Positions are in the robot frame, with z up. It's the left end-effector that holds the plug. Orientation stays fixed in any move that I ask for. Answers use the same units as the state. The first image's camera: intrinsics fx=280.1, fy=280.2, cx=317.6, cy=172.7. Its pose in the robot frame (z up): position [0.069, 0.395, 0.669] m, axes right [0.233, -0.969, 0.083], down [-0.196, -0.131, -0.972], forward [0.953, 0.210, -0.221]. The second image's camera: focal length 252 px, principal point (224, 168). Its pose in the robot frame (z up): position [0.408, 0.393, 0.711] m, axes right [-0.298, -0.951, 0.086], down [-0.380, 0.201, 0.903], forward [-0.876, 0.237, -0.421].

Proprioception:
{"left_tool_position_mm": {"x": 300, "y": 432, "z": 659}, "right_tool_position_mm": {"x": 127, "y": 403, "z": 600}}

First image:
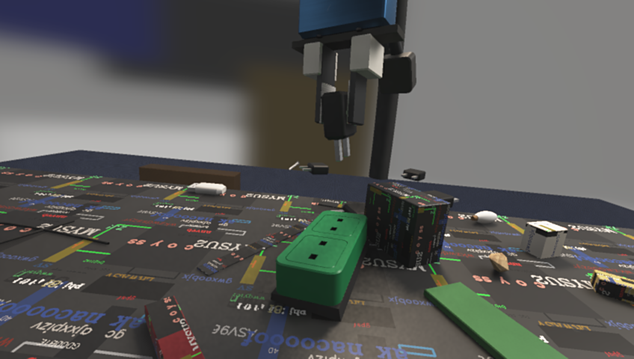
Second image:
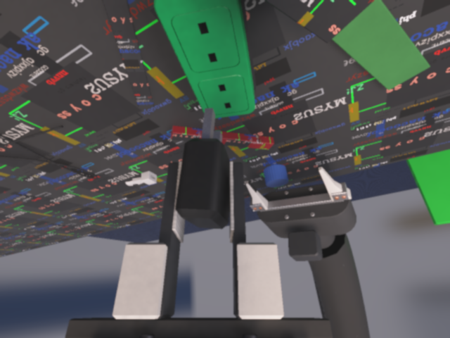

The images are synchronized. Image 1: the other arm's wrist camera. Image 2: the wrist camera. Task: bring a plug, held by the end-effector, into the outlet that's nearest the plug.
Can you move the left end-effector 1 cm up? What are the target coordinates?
{"x": 300, "y": 432, "z": 669}
